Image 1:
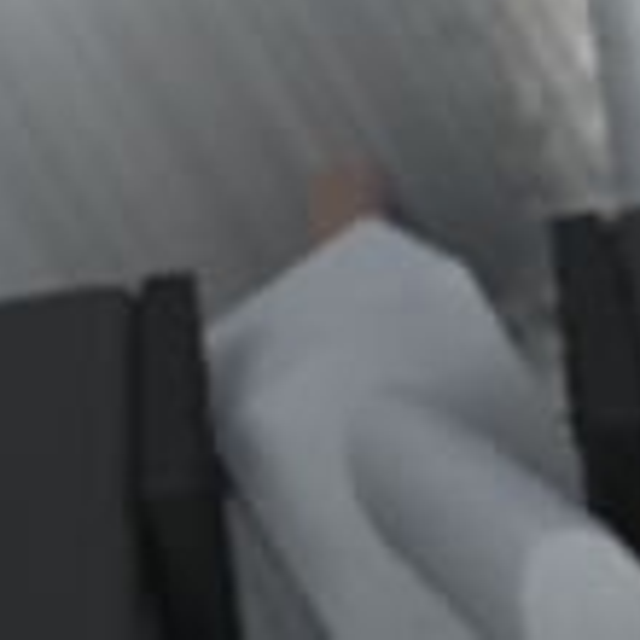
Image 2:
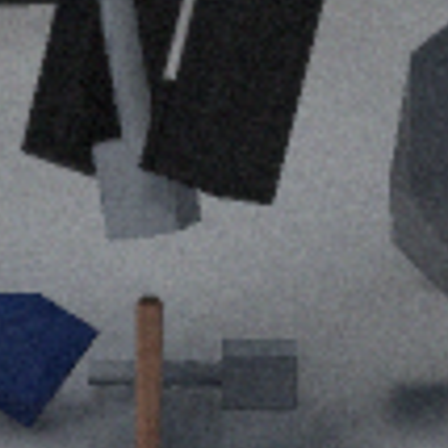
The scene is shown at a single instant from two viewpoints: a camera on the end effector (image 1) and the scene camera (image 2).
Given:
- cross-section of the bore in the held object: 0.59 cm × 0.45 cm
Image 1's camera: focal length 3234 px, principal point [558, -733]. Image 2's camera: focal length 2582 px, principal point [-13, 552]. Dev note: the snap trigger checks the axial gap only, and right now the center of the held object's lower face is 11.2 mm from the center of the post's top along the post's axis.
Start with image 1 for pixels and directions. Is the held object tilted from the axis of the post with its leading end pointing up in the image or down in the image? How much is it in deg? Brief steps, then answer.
Leading end at [342, 414]
30 mm back along its center line: [500, 551]
If it were straight, that would be at [353, 613]
The difference has a component of 53.0 px up in the image
At about 26.95 px/mm, that's 53.0 / 26.95 = 2.0 mm
Its back end leans asin(2.0 / 30) = 4° that way, so its leading end points down in the image
=> Down, 4 degrees

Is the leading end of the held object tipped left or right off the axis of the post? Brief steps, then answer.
Leading end at [342, 414]
30 mm back along its center line: [500, 551]
If it were straight, that would be at [353, 613]
The difference has a component of 147.8 px right
At about 26.04 px/mm, that's 147.8 / 26.04 = 5.7 mm
Its back end leans asin(5.7 / 30) = 11° that way, so its leading end points left
=> Left

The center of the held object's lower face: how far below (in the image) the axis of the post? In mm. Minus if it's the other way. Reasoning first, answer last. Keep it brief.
Leading end at [342, 414], post at [359, 346]
Gap along the axis ≈ 11.2 mm
Pushed straight on, it lands at [338, 358]
Its miss has a component of 12.0 px down in the image
Scale that way ≈ 20.21 px/mm
Offset = 12.0 / 20.21 = 0.6 mm
=> 0.6

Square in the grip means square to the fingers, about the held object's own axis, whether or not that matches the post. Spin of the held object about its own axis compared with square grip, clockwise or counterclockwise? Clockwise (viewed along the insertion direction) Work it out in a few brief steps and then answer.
Across its leading end, its midline runs from [229, 497] to [452, 333]
Square in the fingers, that would run from [209, 440] to [471, 389]
So it's rolled about 25° counterclockwise
=> Counterclockwise

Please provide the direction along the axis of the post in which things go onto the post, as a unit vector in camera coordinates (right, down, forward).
[-0.08, 0.10, 0.99]

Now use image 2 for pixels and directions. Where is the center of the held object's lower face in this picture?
[156, 231]

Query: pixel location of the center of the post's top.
[149, 296]

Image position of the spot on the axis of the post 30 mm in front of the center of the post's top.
[149, 119]

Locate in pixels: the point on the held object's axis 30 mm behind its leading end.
[125, 52]

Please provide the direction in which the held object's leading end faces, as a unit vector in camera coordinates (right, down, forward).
[0.18, 0.96, 0.19]

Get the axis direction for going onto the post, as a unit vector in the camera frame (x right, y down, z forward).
[0.02, 0.95, 0.31]

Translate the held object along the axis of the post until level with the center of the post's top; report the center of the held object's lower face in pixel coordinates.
[155, 297]
